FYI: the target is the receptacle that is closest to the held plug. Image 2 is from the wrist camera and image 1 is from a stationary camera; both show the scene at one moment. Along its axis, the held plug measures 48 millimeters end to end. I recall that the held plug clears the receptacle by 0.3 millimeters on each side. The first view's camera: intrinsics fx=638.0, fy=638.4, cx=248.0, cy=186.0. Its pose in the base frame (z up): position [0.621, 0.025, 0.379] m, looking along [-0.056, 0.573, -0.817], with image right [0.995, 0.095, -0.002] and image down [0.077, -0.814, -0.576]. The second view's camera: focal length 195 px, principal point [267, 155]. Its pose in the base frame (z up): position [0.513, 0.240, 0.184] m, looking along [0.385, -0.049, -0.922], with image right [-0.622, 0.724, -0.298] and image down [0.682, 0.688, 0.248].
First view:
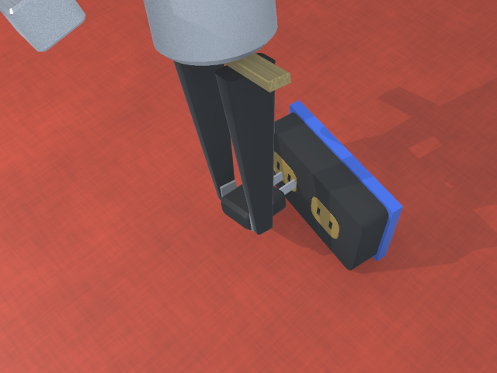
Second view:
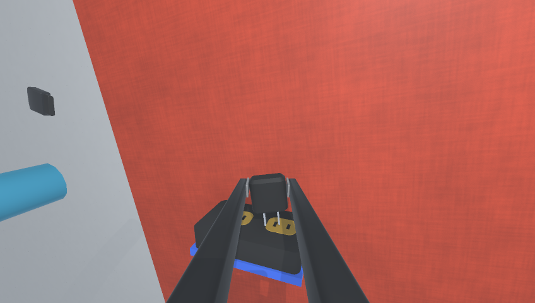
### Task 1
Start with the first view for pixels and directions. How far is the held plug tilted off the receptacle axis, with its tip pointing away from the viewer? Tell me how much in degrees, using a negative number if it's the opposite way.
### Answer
6
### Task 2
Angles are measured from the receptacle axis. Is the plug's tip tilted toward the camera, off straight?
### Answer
No.
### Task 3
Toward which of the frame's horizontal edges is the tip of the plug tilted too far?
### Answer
Toward the top edge
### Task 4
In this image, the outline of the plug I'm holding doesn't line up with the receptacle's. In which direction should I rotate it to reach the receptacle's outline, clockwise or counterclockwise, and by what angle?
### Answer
Clockwise, 17°.
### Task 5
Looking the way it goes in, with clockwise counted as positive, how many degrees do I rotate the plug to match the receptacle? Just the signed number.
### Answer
+17
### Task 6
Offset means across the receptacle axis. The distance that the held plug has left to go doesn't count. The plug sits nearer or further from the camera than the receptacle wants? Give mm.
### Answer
Nearer, 6.8 mm.
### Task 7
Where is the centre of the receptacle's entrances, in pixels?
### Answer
[283, 171]
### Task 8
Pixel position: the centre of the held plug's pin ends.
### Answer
[288, 178]
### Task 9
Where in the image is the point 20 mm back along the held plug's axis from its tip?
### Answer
[266, 193]
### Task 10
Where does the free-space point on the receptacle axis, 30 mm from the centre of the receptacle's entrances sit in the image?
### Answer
[247, 192]
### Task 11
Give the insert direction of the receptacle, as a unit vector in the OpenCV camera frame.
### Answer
[0.83, -0.46, 0.32]
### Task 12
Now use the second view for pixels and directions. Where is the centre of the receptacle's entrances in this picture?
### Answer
[281, 225]
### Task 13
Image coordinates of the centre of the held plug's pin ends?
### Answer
[272, 223]
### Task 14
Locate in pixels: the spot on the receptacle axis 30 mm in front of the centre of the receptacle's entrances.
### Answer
[283, 196]
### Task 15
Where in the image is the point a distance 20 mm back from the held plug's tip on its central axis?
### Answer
[270, 204]
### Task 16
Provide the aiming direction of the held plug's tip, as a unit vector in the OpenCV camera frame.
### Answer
[0.11, 0.95, 0.29]
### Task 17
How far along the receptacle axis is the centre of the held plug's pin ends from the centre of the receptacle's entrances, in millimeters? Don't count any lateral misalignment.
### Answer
2.1 mm
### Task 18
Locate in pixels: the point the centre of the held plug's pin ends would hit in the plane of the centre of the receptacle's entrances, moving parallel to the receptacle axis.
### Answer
[272, 225]
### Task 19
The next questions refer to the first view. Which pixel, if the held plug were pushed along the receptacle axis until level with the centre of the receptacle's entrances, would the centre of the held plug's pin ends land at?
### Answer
[291, 177]
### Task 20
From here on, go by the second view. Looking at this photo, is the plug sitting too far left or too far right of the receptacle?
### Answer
It's sitting too far left.
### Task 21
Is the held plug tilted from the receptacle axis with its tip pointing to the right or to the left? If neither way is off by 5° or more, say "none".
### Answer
Right
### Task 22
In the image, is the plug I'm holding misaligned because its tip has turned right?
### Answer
Yes
